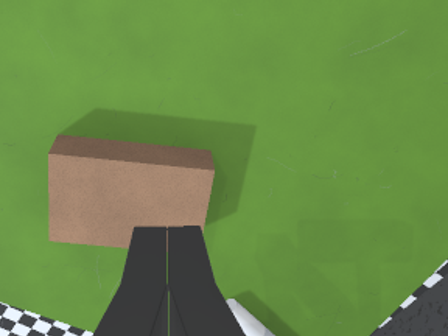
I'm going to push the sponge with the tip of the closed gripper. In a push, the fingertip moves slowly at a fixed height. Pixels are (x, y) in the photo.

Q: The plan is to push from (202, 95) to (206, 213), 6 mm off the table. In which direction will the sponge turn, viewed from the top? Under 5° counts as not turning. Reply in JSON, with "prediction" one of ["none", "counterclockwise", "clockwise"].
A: {"prediction": "clockwise"}
